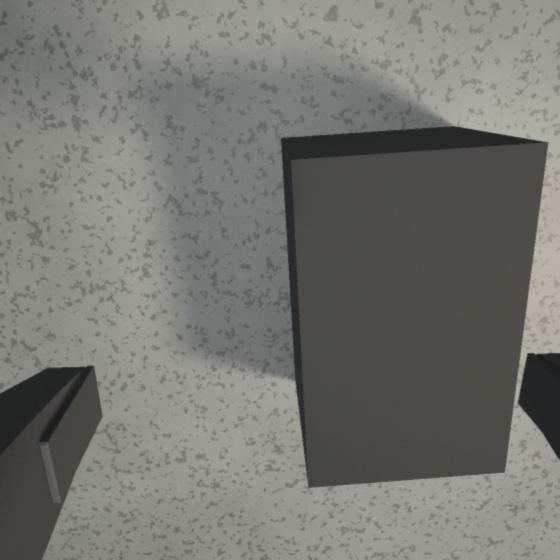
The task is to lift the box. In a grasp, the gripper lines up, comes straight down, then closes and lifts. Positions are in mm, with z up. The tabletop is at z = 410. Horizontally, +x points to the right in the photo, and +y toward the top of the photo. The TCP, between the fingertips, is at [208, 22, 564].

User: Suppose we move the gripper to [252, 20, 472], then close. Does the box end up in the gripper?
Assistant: Yes.

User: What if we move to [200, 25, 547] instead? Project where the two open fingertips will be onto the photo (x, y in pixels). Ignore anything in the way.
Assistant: [86, 342] and [458, 332]

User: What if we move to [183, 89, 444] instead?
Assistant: [105, 71] and [338, 68]
